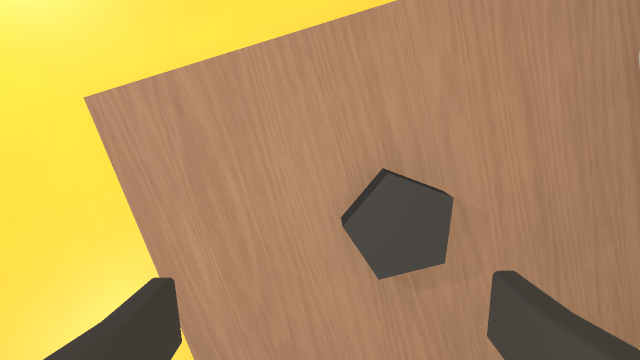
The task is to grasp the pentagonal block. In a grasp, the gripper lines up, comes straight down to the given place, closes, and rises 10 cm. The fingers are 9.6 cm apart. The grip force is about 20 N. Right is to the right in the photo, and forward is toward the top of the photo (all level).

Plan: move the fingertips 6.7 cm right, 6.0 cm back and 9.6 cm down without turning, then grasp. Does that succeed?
No.

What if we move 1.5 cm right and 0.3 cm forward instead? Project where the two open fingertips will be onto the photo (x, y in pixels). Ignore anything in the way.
(226, 302) and (540, 296)

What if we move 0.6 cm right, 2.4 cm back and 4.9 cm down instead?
(239, 295) and (442, 291)

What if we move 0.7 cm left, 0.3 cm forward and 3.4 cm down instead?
(196, 255) and (431, 250)

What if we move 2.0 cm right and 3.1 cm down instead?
(262, 265) and (500, 260)
